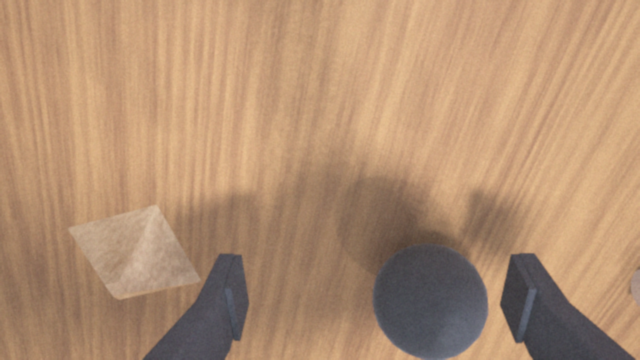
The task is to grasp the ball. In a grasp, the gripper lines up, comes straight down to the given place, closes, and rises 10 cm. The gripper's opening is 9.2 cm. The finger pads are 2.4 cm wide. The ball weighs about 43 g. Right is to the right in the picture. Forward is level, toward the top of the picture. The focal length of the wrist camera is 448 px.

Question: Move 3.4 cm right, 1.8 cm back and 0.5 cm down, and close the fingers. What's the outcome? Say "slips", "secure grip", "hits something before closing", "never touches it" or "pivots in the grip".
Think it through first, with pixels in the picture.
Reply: Open fingertips: (339, 307) and (581, 308)
Their height above the table: 5.3 cm
Way in: clear.
Between the pads: nothing. They close 0.3 cm short of it.
Answer: never touches it
